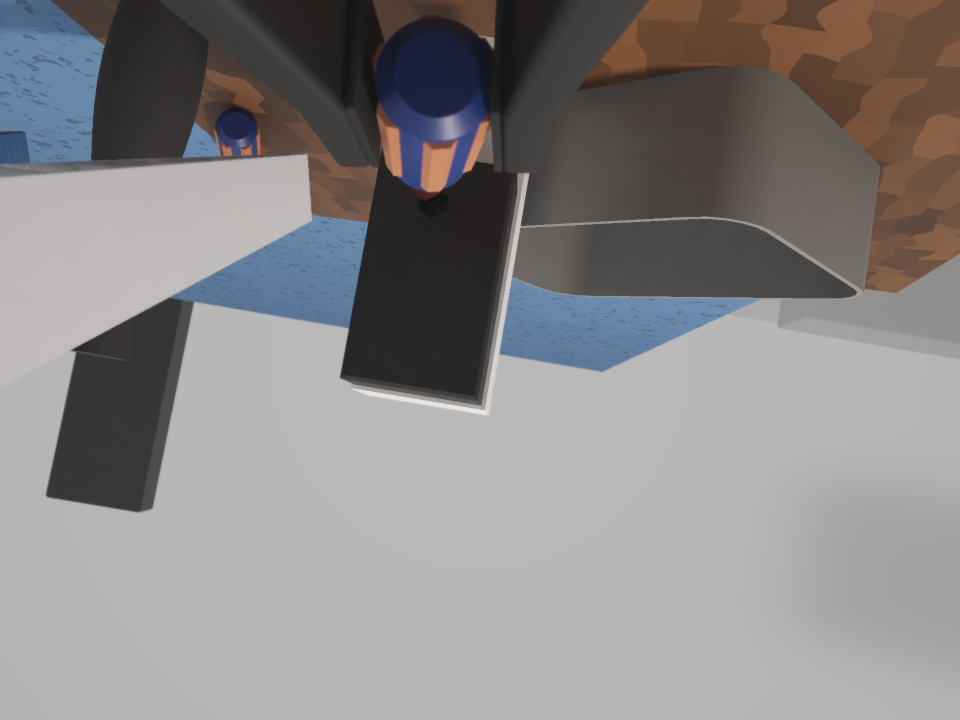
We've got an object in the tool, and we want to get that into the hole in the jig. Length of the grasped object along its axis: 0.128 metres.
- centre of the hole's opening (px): (433, 202)
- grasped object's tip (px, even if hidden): (425, 185)
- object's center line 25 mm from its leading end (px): (426, 172)
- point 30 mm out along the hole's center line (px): (423, 173)
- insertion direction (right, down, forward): [0.05, 0.10, 0.99]
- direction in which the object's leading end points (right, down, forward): [-0.07, -0.05, 1.00]
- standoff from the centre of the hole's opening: 18.0 mm
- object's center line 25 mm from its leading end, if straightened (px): (415, 157)
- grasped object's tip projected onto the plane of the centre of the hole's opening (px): (431, 201)
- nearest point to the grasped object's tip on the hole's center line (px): (427, 185)
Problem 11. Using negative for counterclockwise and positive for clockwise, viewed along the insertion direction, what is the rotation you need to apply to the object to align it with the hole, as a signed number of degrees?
+6.6°
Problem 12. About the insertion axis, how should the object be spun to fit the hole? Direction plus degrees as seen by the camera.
CW 6.6°
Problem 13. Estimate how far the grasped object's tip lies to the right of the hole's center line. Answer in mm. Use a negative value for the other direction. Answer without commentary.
-0.5
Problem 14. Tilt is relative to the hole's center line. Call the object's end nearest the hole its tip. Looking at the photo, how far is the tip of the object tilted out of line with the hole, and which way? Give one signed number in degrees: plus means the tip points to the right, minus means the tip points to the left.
-3.4°
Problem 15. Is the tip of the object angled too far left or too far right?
Too far left
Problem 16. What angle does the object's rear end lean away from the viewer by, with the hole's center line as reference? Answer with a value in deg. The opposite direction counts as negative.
-10.8
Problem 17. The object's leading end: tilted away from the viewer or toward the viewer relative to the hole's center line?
away
